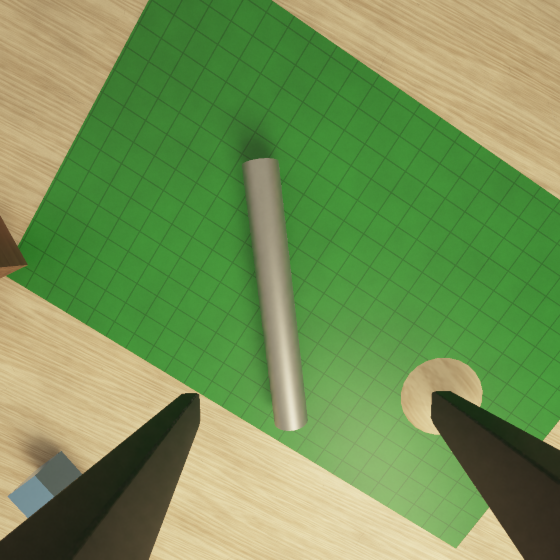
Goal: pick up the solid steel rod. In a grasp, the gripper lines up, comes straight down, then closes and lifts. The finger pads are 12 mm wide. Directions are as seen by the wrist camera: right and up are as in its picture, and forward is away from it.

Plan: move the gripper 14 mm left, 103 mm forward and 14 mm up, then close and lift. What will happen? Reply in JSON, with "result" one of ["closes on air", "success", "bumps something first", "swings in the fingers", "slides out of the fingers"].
{"result": "closes on air"}
